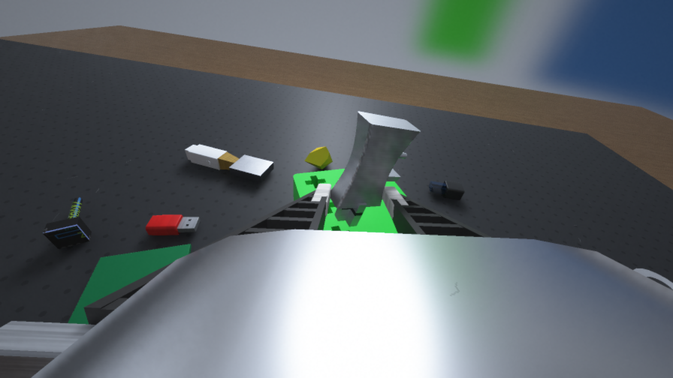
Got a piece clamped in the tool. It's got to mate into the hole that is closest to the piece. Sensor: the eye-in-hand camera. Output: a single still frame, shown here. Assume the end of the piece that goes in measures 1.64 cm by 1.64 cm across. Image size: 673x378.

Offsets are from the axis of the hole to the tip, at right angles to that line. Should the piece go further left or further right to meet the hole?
left

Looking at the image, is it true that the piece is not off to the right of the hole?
No

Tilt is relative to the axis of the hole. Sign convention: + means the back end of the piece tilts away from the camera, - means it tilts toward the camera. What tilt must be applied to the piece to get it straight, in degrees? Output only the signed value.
-5

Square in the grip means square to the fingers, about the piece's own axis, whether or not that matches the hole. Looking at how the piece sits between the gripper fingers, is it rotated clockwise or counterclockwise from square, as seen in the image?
Counterclockwise

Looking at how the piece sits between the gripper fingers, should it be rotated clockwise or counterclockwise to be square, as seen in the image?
Clockwise

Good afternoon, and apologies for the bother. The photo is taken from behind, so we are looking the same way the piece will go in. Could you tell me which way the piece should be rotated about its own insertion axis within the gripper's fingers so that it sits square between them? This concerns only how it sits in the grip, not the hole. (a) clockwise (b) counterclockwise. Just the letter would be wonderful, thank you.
a

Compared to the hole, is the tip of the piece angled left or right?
Left.

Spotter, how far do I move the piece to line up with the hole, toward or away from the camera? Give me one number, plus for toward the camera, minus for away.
+4.1 mm

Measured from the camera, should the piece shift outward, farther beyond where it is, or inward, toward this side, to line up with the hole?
Inward

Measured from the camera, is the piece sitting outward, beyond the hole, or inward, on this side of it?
Outward

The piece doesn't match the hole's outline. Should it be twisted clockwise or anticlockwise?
clockwise

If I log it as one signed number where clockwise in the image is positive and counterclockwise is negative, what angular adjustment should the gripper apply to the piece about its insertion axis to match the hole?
5°

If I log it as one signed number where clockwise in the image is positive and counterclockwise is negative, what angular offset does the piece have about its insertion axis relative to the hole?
-5°
